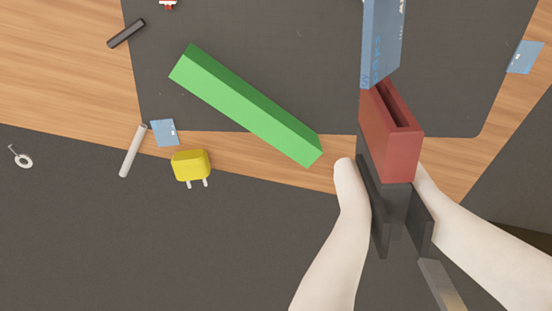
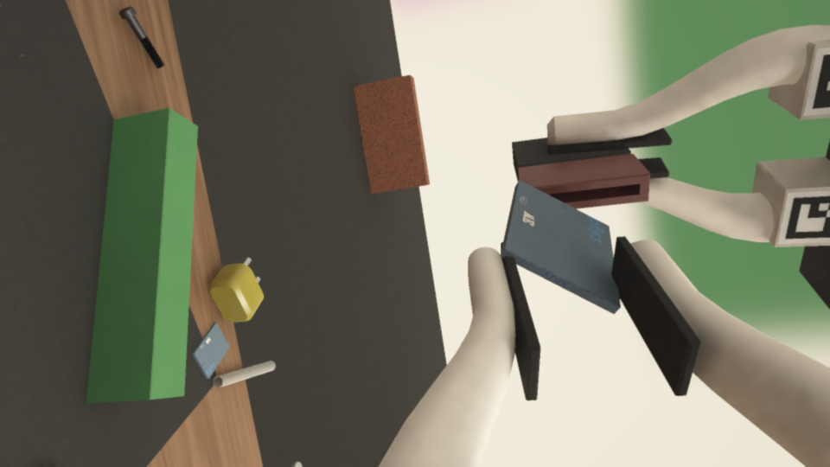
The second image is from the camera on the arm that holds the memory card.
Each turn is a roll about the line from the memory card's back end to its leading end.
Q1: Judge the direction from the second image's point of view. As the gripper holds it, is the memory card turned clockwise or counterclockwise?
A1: Clockwise
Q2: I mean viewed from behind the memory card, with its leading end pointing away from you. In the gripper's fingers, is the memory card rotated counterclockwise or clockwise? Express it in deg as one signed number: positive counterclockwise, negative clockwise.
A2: -27
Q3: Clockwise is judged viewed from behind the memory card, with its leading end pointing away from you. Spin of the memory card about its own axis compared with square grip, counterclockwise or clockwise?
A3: Clockwise
